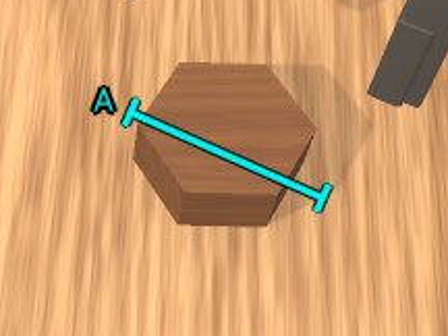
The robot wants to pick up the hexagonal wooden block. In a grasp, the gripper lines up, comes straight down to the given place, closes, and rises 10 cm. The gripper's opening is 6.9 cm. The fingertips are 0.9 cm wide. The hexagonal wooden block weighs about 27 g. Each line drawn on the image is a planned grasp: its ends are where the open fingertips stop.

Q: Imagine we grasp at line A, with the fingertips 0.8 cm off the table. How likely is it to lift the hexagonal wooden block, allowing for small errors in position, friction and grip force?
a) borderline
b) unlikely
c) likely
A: c
